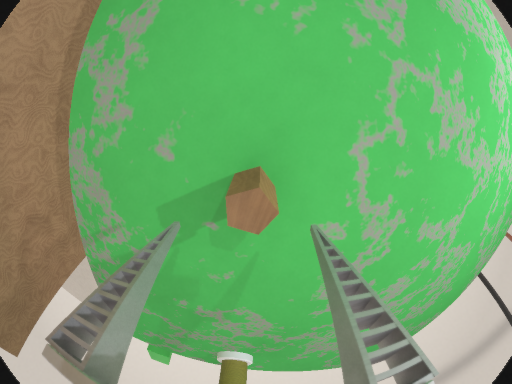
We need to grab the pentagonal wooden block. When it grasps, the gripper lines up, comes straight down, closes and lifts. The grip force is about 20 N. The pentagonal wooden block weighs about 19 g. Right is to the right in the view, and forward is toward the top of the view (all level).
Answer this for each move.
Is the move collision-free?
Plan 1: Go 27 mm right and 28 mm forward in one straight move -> Yes.
